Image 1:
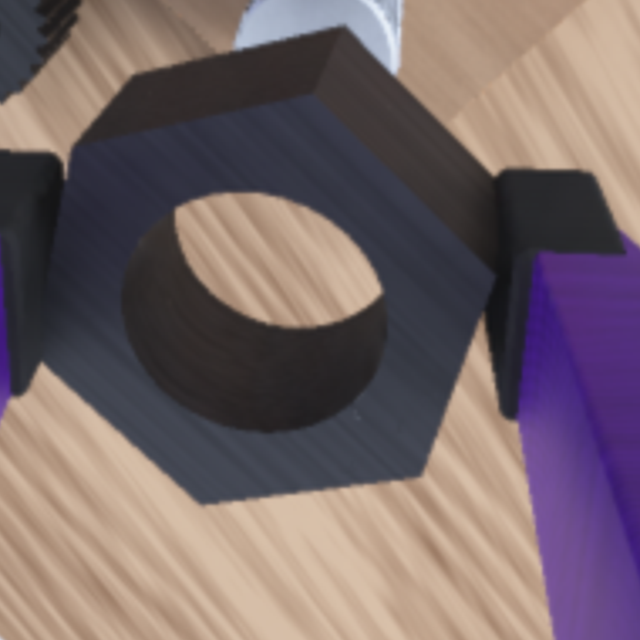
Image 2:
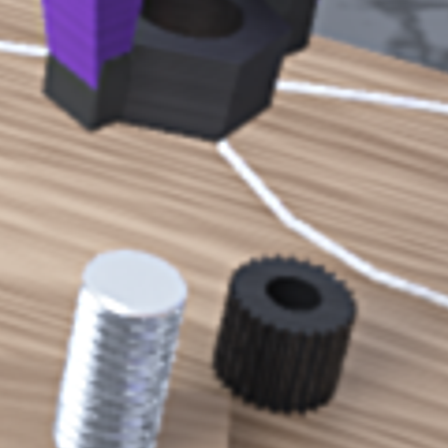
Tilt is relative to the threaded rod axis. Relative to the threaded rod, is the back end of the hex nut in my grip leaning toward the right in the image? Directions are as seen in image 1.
No

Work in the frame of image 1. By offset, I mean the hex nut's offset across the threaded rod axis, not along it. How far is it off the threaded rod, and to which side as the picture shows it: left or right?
1.6 mm to the right
